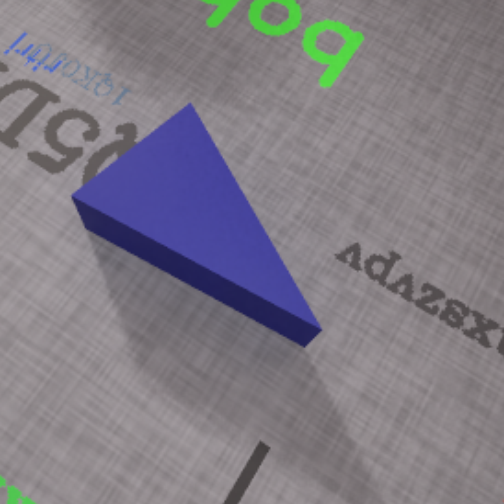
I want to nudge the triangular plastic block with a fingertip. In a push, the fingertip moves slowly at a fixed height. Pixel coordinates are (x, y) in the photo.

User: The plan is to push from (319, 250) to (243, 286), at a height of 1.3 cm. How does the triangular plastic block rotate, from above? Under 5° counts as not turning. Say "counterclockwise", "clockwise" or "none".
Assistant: clockwise
